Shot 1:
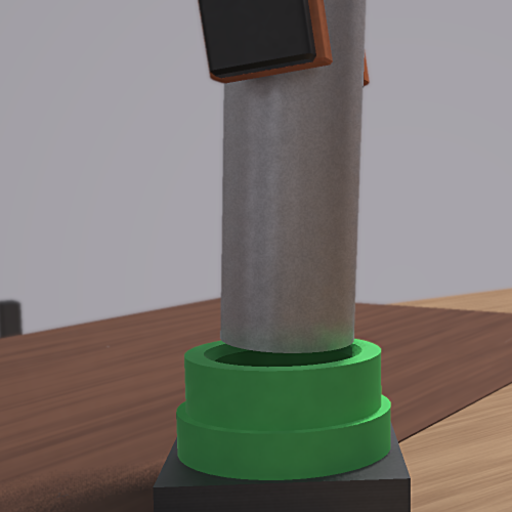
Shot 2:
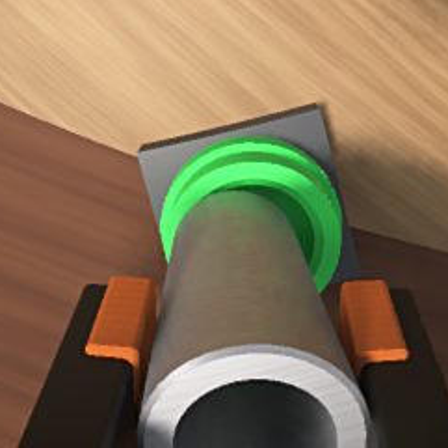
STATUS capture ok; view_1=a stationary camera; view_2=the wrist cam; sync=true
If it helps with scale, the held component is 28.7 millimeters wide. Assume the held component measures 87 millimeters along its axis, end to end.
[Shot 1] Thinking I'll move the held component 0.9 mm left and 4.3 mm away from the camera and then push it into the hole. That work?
No. That move goes the wrong way. Swing the held component's rear end 2 deg left and 2 deg away from the camera, pivoting on its leading end. Shift the held component 0.9 mm left and 4.3 mm toward the camera. Then slide it straight in.
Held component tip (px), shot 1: (287,338)
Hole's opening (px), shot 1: (283,351)
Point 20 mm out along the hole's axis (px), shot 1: (281,257)
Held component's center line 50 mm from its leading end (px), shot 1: (293,102)
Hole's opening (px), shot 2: (253,245)
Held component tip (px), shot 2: (234,249)
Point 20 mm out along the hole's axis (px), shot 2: (255,276)
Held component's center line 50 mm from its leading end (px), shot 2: (243,333)
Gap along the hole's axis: 2.0 mm
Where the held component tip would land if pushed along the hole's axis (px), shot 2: (234,246)
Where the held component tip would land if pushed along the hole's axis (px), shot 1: (287,347)

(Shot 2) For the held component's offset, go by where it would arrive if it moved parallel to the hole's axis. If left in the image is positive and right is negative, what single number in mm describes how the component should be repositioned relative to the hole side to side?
-4.4 mm

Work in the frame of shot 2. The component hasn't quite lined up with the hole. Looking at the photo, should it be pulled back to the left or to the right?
It should be pulled back to the right.
